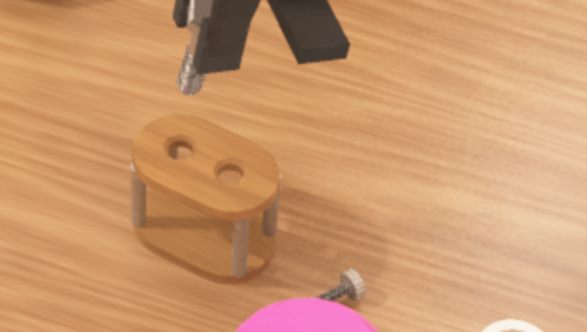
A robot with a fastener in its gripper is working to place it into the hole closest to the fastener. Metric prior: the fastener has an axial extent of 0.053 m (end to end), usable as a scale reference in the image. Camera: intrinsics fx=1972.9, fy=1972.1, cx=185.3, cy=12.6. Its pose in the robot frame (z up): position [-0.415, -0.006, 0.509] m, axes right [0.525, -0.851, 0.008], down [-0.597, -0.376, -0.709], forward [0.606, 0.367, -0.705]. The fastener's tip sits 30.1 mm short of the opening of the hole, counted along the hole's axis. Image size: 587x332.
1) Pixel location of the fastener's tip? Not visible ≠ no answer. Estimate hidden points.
(189, 84)
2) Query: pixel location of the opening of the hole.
(180, 147)
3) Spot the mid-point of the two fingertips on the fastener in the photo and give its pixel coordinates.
(205, 43)
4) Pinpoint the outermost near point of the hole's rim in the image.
(180, 157)
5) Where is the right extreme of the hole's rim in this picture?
(193, 147)
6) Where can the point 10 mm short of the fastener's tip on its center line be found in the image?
(193, 71)
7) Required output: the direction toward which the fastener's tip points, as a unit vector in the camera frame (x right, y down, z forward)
[-0.12, 0.43, 0.90]
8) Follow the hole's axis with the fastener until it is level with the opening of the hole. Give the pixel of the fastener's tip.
(188, 148)
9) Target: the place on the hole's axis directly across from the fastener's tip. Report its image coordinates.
(181, 82)
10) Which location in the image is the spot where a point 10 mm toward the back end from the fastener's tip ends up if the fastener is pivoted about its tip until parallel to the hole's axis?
(189, 61)
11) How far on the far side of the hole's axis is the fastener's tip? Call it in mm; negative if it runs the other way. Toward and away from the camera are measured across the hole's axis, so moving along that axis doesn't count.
-0.5
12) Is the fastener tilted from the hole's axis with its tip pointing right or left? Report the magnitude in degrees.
left, 7°
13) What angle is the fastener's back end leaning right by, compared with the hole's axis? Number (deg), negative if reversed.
7
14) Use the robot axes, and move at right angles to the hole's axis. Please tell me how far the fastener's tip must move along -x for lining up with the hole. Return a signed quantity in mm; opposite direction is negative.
0.9
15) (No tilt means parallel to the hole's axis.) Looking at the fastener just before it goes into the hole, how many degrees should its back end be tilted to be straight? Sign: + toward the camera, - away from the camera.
-20°
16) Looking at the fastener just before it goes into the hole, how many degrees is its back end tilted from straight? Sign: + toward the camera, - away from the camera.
+20°
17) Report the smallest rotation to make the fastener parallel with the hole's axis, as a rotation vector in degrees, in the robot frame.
[-16, 13, 0]
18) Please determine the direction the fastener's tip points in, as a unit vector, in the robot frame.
[0.22, 0.27, -0.94]
